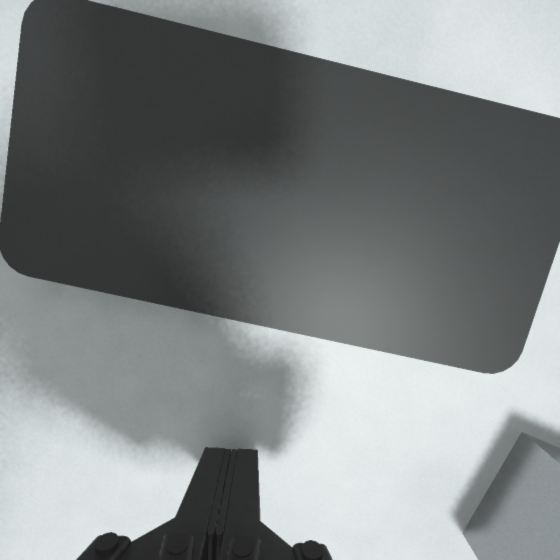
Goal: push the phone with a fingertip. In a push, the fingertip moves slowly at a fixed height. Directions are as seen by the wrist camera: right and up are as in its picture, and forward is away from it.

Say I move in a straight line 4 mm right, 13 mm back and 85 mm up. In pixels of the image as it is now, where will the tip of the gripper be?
(237, 193)

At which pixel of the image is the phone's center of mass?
(290, 200)

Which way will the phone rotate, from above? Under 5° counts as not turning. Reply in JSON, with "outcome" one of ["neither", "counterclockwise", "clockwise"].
{"outcome": "clockwise"}
